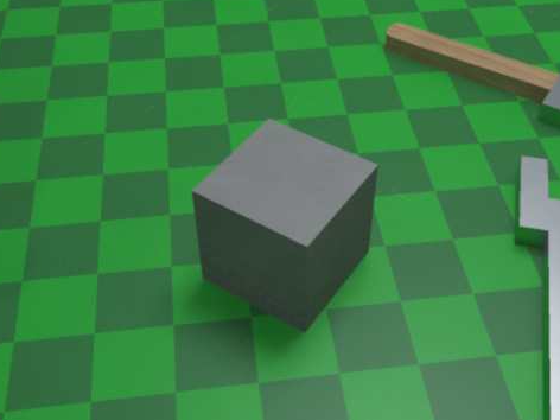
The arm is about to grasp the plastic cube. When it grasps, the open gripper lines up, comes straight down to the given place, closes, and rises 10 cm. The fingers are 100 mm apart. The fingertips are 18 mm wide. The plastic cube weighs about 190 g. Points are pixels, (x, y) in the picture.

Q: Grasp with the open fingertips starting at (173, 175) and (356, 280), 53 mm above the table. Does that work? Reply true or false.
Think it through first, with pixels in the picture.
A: Way in: clear.
The fingers overlap it by 6 mm from their tips.
Width at the pads: 60 mm
Once gripped, the pads press on it head-on.
Weight: about 190 g
Center of mass: (286, 223), 25 mm horizontally from the middle of where it's gripped
The pads can hold that.
Answer: true
